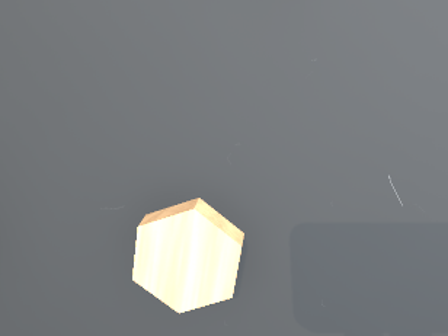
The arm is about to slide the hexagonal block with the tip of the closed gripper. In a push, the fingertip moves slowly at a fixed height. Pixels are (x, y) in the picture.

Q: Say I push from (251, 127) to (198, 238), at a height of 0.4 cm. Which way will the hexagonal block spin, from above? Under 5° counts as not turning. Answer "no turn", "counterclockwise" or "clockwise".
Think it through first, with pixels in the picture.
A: In the picture, it goes mostly down.
The center of mass is at (188, 256).
The push's line passes through the center of mass.
Pushing down, through the center of mass, slides it with almost no turn.
Answer: no turn
